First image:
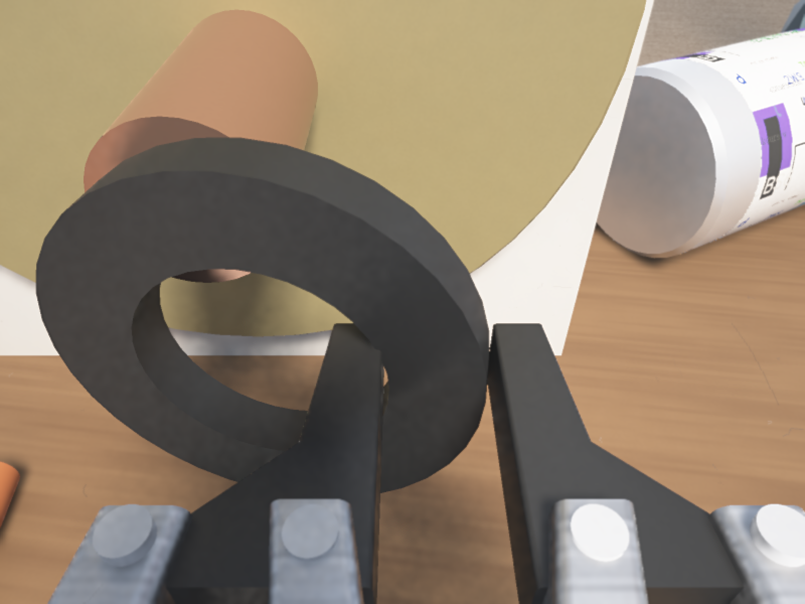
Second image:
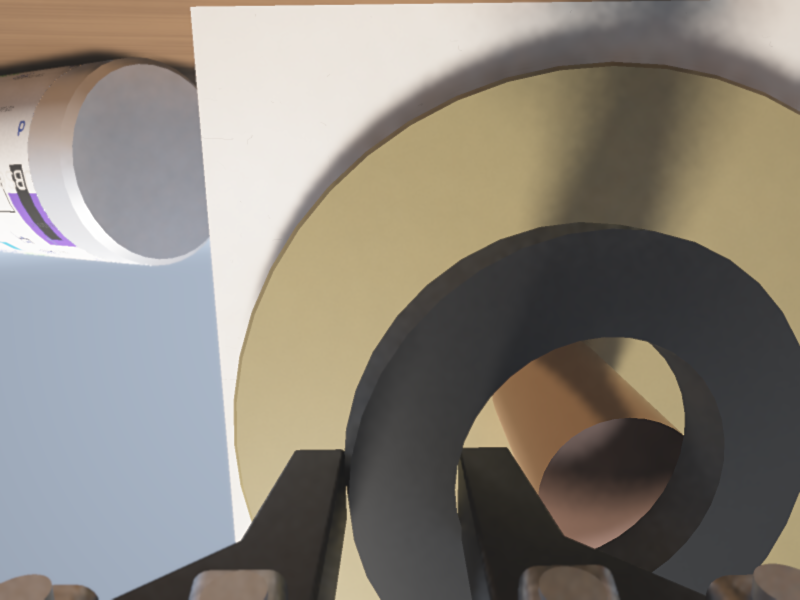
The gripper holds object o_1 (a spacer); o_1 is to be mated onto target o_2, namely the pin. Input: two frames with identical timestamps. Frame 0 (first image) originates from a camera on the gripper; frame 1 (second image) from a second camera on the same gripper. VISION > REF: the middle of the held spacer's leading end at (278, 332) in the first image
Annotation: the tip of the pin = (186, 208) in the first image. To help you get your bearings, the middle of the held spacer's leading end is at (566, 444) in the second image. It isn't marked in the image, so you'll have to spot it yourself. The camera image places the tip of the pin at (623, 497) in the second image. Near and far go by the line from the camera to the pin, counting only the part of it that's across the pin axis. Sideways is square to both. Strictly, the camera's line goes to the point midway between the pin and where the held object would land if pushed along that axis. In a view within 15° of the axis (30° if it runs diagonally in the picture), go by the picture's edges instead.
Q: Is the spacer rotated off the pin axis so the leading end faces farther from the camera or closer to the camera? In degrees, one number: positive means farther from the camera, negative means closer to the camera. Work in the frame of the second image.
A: -5.4
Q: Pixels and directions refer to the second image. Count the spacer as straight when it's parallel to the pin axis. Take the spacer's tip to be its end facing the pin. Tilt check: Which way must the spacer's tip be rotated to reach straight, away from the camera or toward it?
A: The tip must be rotated 5.4° away from the camera.
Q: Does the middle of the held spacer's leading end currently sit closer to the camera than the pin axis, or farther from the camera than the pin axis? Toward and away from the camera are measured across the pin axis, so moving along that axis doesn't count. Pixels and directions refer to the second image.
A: Closer
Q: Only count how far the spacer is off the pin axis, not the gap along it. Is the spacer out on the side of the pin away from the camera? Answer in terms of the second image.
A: No
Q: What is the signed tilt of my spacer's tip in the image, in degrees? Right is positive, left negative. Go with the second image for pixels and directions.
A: -7.5°
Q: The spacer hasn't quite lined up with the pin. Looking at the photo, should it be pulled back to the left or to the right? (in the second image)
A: It should be pulled back to the right.
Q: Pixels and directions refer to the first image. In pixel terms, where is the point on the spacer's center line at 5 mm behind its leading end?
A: (266, 359)
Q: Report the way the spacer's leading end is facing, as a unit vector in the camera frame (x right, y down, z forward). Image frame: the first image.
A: [0.16, -0.65, 0.74]
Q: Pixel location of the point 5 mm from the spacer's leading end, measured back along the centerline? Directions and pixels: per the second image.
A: (584, 464)
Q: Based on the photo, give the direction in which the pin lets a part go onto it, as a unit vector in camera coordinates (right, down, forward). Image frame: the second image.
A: [0.00, -0.22, 0.98]
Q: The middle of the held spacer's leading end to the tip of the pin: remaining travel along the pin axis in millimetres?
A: 9.4 mm
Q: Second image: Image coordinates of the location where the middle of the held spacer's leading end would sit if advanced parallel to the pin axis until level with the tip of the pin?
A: (547, 413)
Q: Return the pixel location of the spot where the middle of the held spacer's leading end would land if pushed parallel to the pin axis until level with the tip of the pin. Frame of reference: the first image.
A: (289, 286)
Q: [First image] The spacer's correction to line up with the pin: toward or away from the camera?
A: Toward
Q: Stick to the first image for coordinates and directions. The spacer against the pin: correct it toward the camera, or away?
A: toward the camera
